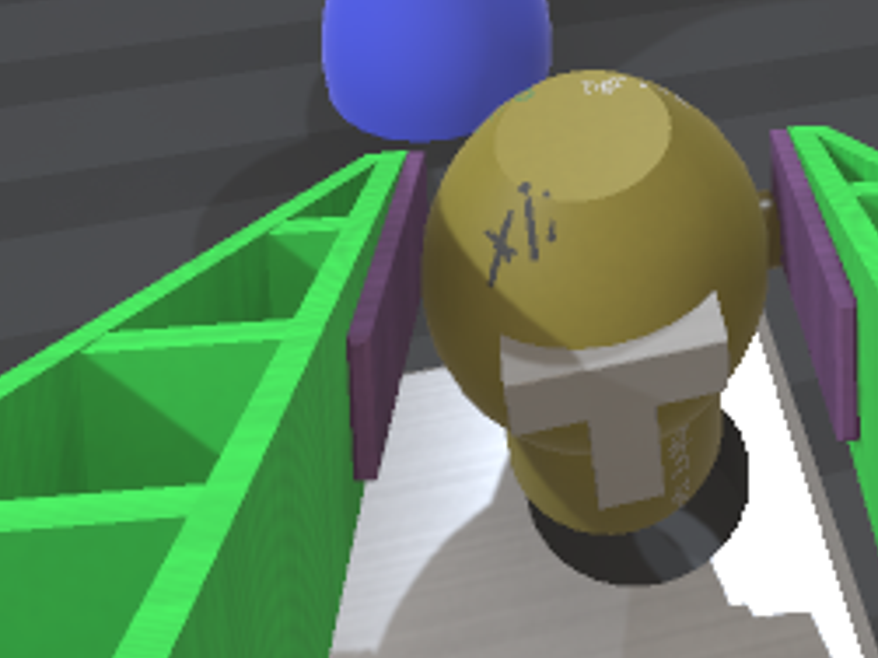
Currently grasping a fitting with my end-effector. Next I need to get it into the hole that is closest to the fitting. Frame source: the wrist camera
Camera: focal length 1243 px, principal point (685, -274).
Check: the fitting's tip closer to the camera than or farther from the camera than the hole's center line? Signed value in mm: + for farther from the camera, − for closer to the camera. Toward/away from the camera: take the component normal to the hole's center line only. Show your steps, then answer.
Tip at (615, 430), hole at (638, 471)
Gap along the axis ≈ 2.3 mm
Pushed straight in, it lands at (616, 450)
Its miss has a component of 22.1 px farther from the camera
Scale that way ≈ 11.93 px/mm
Offset = 22.1 / 11.93 = 1.9 mm
So: 1.9
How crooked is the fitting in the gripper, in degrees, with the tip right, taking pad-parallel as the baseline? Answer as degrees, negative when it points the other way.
3
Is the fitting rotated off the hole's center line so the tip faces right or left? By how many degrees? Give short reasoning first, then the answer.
Tip at (615, 430)
30 mm back along its center line: (584, 145)
If it were straight, that would be at (606, 125)
The difference has a component of 21.7 px left
At about 14.75 px/mm, that's 21.7 / 14.75 = 1.5 mm
Its top leans asin(1.5 / 30) = 3° that way, so its tip points right
So: 3 degrees right
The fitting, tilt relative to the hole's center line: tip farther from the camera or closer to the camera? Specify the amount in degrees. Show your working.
If it were straight, the fitting would be seen about 37° from end-on
It's seen about 34° from end-on
Its top leans 37 - 34 = 3° closer to the camera, so its tip points farther from the camera
So: 3 degrees farther
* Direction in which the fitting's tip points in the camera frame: [0.05, 0.89, 0.45]
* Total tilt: 4 degrees
